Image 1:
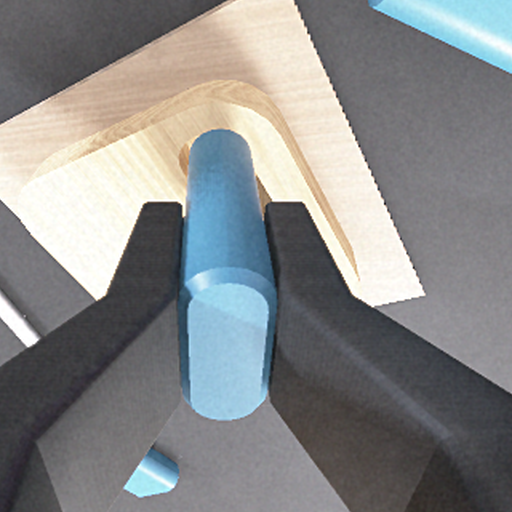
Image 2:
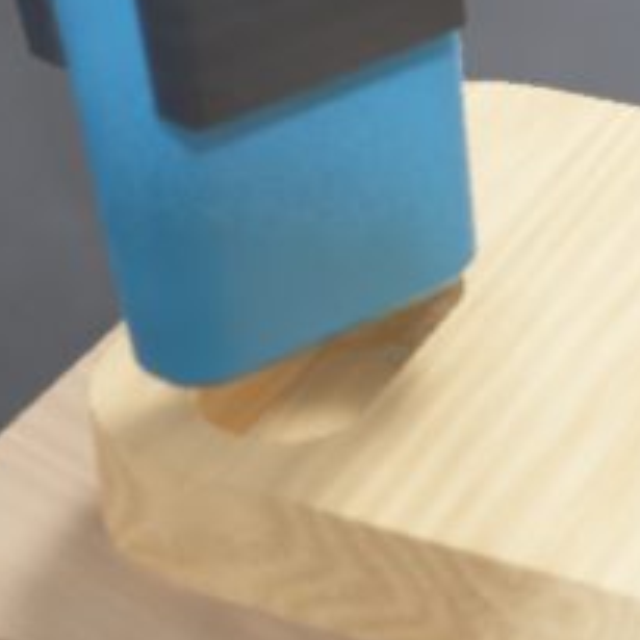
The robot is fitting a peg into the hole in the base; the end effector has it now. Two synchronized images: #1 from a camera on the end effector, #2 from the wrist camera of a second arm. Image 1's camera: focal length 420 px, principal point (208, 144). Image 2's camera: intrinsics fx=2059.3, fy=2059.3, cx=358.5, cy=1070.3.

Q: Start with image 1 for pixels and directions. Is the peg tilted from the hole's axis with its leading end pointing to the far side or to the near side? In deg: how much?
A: 4.7° to the far side
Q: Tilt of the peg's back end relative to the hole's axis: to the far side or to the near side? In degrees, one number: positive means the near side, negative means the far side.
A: 4.7
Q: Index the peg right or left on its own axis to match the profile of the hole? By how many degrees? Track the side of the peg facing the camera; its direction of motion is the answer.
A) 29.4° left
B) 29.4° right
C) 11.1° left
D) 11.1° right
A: A
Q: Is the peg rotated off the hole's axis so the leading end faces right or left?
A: Left
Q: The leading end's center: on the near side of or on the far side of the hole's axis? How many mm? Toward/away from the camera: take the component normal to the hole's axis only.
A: 3 mm to the near side
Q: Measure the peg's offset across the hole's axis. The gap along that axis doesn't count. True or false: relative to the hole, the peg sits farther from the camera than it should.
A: False
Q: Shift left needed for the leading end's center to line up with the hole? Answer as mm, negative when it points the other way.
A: -3
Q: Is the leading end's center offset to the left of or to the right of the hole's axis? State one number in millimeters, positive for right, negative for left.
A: -3
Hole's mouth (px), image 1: (232, 193)
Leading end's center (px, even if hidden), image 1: (219, 191)
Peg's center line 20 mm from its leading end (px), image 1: (222, 268)
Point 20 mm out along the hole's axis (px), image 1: (223, 270)
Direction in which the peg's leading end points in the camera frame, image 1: [0.00, -0.48, 0.87]
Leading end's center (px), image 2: (310, 315)
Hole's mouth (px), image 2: (333, 337)
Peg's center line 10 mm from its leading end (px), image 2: (289, 178)
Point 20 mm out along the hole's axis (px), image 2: (329, 67)
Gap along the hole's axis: 4 mm
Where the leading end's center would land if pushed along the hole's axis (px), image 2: (311, 364)
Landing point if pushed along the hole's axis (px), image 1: (221, 178)
